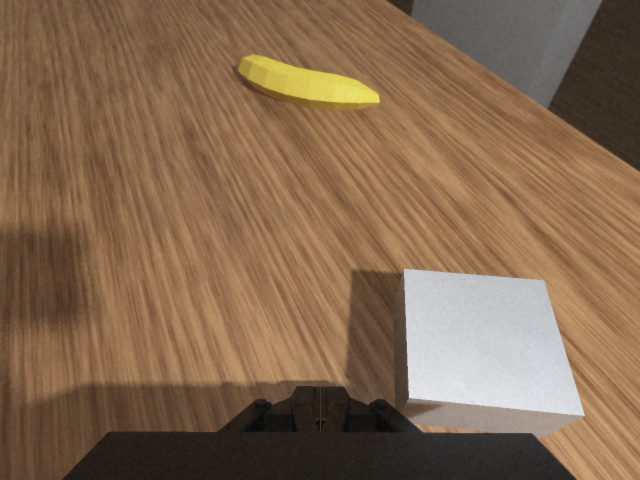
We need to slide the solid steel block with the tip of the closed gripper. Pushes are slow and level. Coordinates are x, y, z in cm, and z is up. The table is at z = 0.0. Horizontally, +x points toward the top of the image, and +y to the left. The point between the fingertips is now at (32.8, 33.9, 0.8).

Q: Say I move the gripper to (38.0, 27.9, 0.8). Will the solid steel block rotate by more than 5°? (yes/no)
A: yes

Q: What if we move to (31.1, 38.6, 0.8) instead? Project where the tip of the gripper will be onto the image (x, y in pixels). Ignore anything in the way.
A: (203, 442)
